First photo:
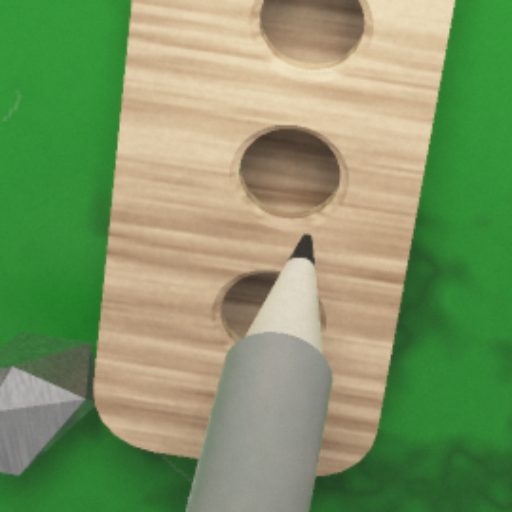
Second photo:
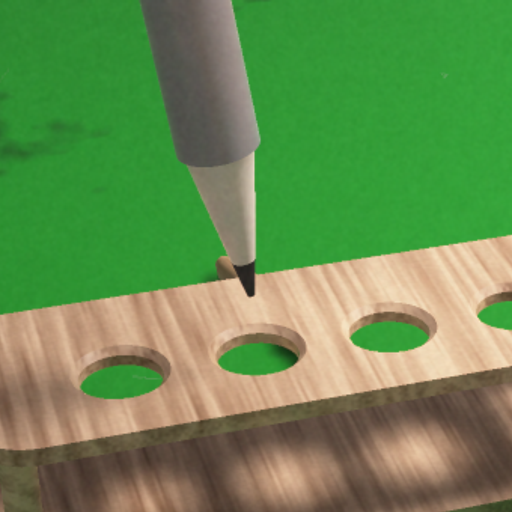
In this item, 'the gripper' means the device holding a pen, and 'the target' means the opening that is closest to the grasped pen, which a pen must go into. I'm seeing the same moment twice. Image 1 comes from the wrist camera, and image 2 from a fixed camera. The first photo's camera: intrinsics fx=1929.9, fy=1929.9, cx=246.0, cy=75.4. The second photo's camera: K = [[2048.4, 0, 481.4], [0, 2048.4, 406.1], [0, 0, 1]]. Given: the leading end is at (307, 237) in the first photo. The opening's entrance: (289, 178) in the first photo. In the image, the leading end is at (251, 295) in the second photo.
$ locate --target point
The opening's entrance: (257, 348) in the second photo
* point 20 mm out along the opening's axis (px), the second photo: (250, 221)
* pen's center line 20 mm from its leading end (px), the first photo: (280, 359)
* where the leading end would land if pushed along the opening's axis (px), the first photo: (313, 191)
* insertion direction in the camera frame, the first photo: [0.10, -0.42, 0.90]
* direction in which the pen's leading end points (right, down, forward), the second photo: [0.13, 0.82, 0.56]
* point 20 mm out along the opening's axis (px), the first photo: (273, 269)

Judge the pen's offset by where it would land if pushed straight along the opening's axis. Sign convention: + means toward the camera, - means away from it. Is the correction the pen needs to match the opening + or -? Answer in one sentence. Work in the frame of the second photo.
The correction is -.
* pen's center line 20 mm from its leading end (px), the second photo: (221, 163)
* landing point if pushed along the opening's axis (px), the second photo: (254, 361)
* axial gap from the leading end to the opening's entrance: 1.05 cm
